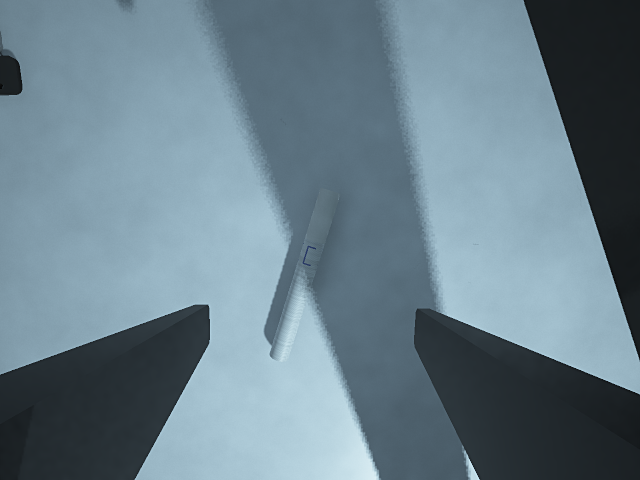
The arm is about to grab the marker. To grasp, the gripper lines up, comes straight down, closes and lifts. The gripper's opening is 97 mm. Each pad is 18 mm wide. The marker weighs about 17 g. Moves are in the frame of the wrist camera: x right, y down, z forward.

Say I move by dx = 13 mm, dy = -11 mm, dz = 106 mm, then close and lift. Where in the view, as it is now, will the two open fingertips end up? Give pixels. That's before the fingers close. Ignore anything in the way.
(271, 274) and (392, 277)

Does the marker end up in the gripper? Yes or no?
Yes
